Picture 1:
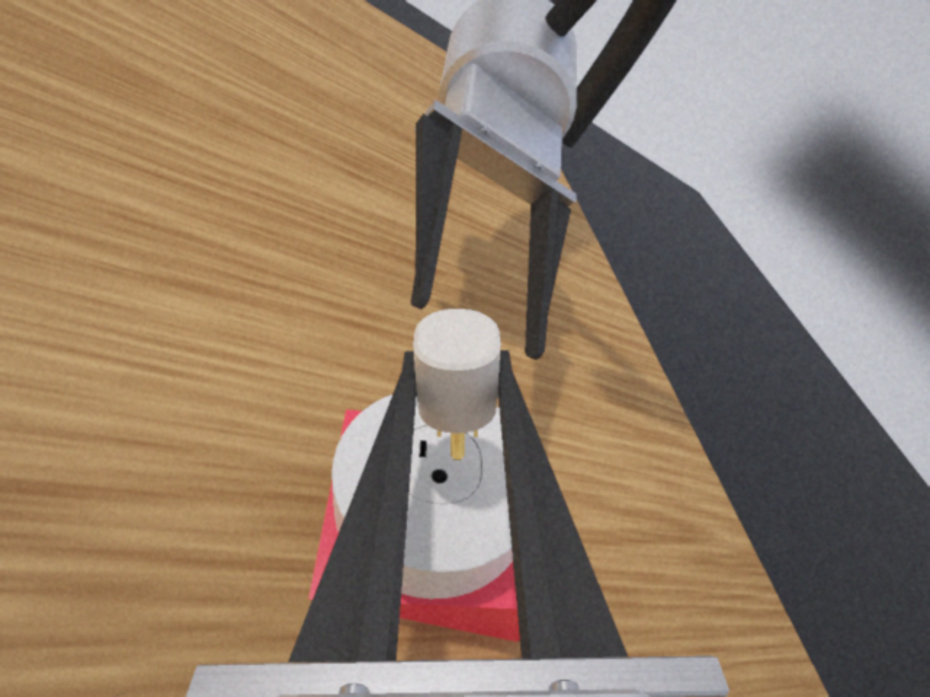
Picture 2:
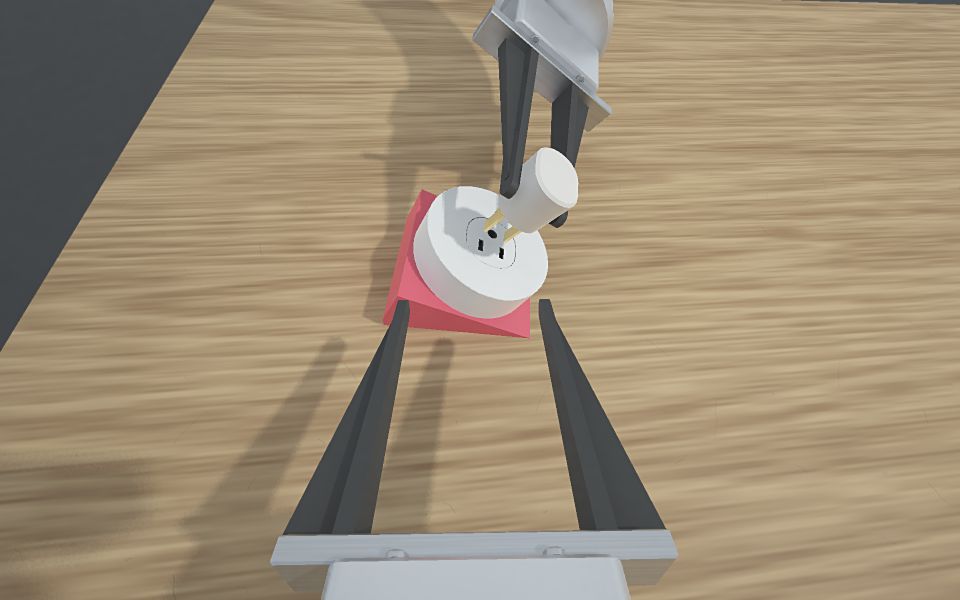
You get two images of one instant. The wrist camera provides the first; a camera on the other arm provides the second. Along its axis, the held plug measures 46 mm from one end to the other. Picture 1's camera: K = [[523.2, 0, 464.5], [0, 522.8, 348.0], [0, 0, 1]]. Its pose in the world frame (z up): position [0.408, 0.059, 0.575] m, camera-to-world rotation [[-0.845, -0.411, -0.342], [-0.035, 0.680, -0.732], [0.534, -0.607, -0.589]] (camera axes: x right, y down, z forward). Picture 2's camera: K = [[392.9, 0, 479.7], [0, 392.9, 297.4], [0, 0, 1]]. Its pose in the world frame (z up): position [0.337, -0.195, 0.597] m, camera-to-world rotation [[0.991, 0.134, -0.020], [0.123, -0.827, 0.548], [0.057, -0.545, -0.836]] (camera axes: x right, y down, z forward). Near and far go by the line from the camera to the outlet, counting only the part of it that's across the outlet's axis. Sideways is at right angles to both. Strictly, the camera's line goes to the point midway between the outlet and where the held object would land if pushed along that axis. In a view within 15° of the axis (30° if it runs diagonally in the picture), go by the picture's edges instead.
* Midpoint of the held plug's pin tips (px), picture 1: (457,442)
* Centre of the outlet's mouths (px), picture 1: (439,461)
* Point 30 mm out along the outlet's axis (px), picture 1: (450,409)
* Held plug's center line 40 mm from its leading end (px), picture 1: (456,350)
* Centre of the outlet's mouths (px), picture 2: (491,242)
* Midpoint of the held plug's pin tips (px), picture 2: (496,224)
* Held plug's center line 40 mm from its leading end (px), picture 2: (550,183)
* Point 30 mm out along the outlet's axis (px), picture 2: (521,207)
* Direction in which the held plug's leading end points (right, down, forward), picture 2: [-0.56, 0.31, 0.76]
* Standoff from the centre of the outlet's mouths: 13.1 mm
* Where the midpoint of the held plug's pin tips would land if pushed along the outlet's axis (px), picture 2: (484,238)
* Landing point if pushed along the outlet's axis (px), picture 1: (452,463)
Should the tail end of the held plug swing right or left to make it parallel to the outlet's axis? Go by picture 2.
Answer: Left
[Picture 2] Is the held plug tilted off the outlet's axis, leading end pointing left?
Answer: Yes
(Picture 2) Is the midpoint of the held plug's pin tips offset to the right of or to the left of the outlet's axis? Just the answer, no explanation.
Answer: Left
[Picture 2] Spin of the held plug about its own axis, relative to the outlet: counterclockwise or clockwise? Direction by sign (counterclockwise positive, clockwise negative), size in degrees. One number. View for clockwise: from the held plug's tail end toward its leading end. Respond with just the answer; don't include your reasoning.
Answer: 0
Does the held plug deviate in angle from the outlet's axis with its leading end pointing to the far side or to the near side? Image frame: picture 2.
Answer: Far side
